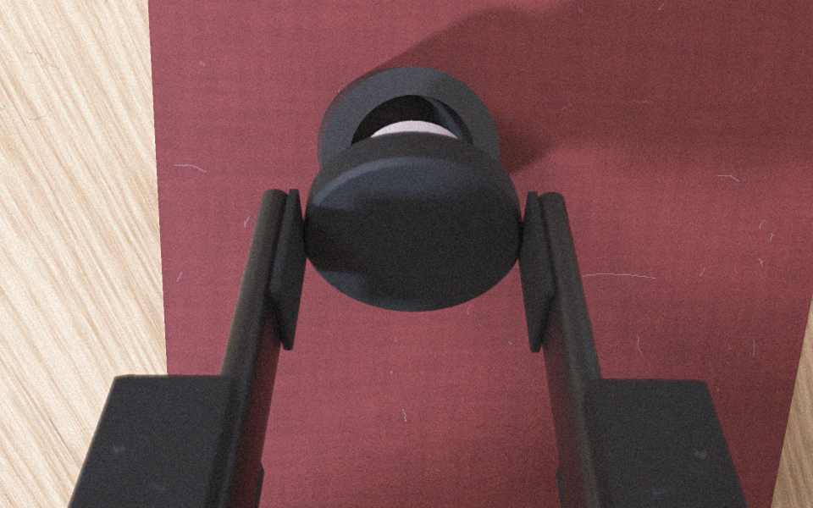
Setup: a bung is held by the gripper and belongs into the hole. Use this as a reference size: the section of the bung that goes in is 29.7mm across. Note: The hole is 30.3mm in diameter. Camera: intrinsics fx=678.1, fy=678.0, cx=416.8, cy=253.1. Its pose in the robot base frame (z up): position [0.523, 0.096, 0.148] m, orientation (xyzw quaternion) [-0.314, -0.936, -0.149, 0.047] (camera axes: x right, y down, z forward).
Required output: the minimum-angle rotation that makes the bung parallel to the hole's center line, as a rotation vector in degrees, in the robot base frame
[21, -27, 0]
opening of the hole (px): [413, 160]
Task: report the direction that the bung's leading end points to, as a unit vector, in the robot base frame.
[-0.44, -0.34, -0.83]
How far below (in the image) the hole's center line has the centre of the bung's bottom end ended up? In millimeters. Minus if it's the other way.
-1.0
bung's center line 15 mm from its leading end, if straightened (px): [427, 175]
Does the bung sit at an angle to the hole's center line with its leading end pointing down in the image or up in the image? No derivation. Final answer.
up
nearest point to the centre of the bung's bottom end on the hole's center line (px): [426, 169]
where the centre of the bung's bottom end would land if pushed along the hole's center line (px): [401, 156]
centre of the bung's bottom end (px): [413, 165]
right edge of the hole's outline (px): [475, 159]
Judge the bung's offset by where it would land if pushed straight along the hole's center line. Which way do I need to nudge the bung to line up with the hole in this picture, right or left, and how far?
Right, 2.7 mm
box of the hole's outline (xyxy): [348, 94, 475, 223]
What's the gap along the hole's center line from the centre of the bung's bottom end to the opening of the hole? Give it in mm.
Can't tell exactly when looking along the axis: probably 12 to 29 mm. A look from the side would settle it.
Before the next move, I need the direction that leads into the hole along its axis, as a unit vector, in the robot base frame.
[0.00, 0.00, -1.00]
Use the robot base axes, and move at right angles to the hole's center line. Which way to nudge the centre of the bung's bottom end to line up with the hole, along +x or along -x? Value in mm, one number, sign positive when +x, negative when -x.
-1.7
